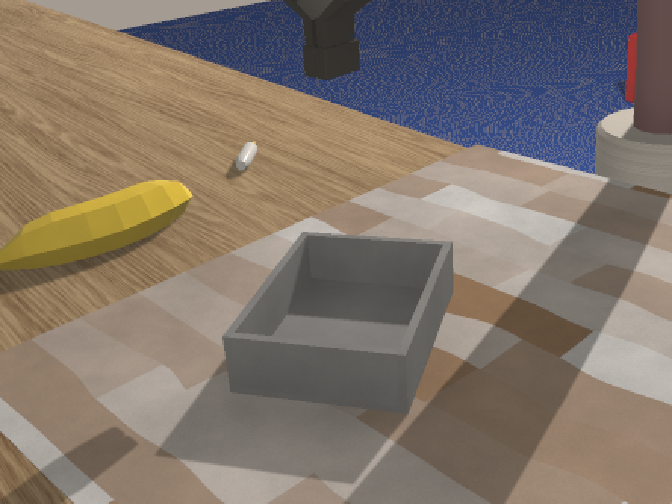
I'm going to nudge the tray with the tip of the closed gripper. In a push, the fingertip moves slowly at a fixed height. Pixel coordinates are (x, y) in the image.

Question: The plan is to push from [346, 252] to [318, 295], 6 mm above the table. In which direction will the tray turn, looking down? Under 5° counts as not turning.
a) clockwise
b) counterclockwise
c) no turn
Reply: b
